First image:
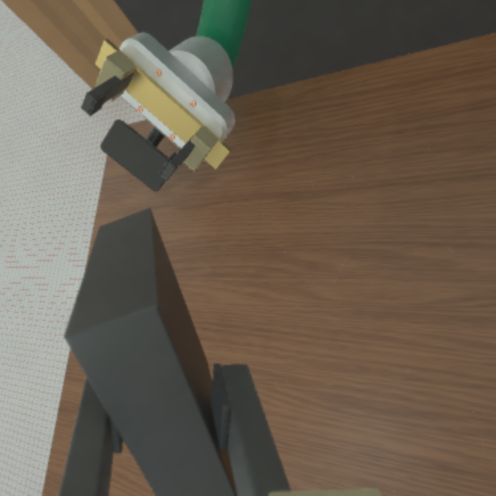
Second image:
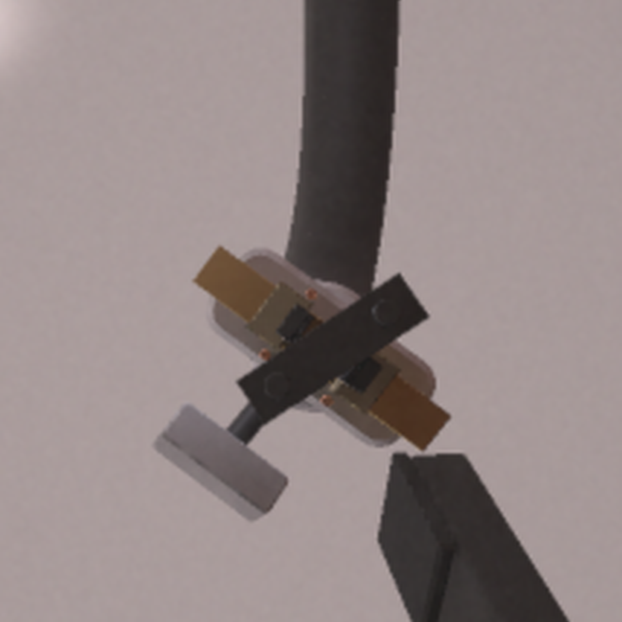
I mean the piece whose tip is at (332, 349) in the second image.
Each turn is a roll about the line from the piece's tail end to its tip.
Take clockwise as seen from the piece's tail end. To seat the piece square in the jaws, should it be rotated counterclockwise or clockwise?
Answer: Clockwise
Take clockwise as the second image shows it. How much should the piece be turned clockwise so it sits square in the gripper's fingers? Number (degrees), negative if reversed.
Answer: -19
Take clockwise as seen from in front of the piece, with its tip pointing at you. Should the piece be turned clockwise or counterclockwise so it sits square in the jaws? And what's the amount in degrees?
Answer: Counterclockwise, 19°
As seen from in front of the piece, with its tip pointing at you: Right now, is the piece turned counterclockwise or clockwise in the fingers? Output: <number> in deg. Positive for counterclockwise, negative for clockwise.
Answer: -19
